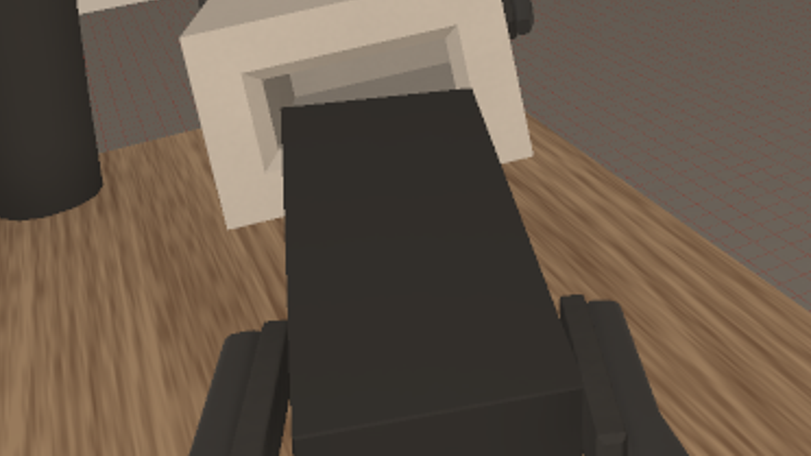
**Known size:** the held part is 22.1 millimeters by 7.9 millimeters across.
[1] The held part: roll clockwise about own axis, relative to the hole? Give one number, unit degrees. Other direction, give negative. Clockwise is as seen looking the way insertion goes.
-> 10
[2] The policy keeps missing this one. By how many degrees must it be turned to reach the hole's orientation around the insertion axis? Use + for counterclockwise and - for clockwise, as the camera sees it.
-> 10°
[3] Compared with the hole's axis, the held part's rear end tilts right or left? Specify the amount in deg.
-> 8° right
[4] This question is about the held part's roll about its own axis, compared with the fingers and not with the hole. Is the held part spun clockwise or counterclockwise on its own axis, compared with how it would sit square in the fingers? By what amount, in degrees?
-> 1° clockwise
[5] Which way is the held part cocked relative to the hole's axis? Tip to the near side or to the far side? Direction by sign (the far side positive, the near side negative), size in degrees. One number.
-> -8
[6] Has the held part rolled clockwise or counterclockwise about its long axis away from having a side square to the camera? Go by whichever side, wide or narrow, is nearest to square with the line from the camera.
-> Clockwise
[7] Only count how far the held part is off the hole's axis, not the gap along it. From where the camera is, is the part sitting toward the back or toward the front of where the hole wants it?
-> front
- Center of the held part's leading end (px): (379, 127)
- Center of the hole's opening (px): (361, 98)
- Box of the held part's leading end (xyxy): [280, 86, 471, 168]
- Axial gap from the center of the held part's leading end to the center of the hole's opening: 11.8 mm
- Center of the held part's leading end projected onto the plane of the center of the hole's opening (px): (381, 95)
